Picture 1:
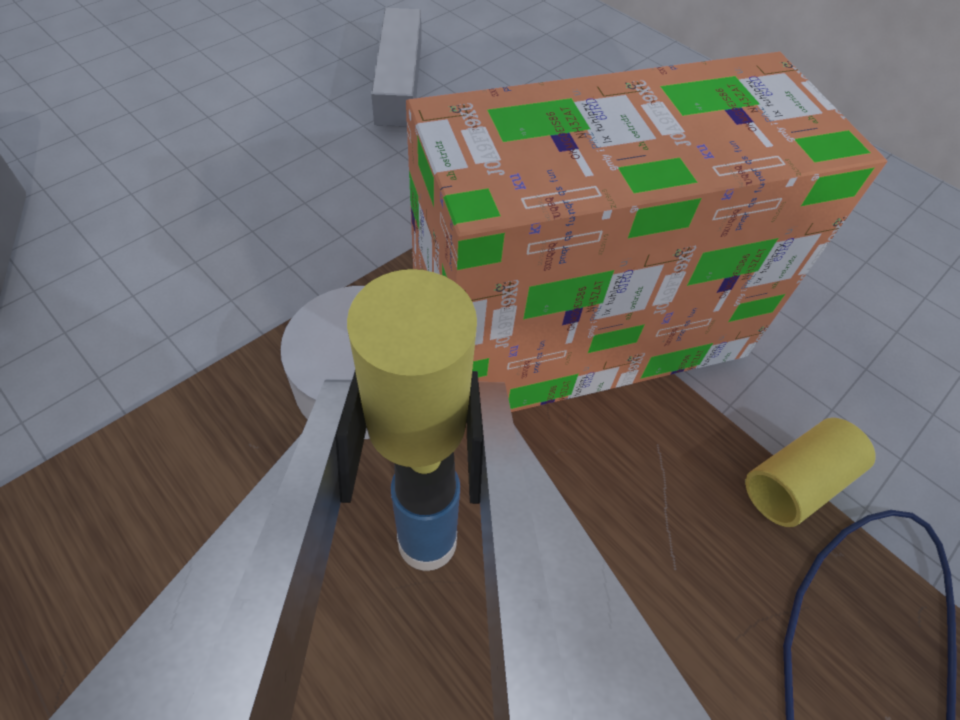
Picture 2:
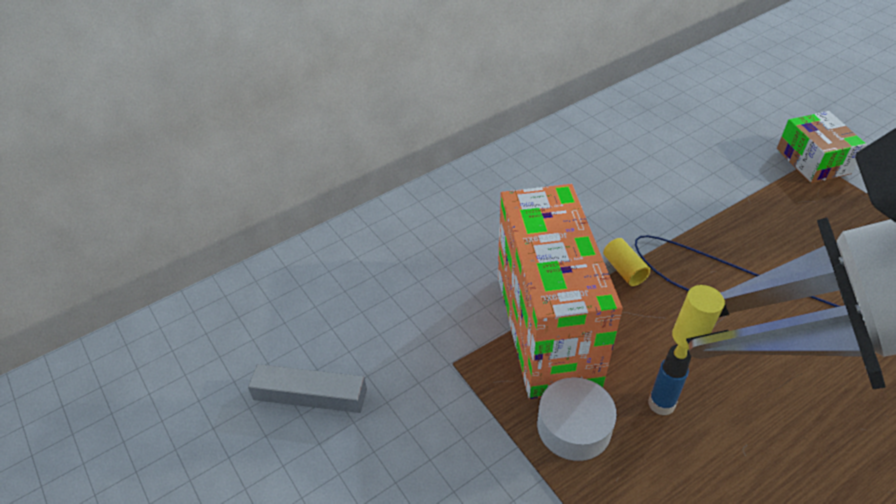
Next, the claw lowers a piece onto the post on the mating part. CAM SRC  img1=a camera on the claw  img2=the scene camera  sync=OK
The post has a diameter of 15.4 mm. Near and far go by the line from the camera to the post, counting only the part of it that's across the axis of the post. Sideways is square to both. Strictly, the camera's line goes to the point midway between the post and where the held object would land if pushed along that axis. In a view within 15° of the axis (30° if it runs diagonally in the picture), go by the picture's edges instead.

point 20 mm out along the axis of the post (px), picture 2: [691, 323]
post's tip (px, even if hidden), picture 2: [684, 343]
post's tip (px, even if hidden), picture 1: [423, 436]
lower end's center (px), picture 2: [689, 336]
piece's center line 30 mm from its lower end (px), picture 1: [413, 340]
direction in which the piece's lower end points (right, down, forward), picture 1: [-0.06, 0.52, 0.85]
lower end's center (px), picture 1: [416, 421]
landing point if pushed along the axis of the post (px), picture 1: [417, 440]
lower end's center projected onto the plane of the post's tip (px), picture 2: [686, 345]

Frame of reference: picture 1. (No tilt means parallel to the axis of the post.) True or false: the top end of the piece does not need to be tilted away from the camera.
False

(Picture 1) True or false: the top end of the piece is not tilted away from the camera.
True
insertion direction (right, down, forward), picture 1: [-0.05, 0.56, 0.83]
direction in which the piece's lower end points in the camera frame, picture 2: [-0.01, 0.69, 0.72]
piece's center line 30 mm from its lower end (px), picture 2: [703, 305]

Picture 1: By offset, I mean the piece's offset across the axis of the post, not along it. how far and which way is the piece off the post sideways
1 mm left

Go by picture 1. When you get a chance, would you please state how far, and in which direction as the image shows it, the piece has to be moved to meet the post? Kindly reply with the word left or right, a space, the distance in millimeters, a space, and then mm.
right 1 mm

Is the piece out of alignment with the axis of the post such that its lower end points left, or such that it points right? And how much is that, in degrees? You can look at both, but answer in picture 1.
0°

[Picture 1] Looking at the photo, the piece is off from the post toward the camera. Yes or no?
Yes

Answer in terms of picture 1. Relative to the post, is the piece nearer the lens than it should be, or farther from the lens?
Nearer
